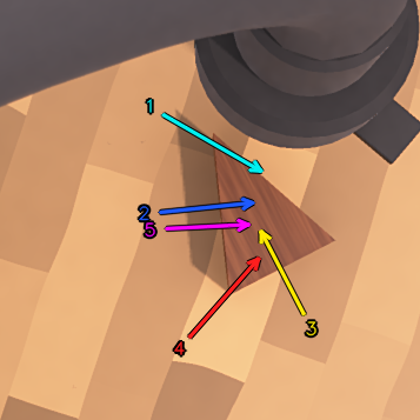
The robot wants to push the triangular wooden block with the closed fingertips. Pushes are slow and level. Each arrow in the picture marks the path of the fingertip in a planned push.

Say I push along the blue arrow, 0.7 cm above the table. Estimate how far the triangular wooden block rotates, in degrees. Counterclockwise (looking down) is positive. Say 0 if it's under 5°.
-29
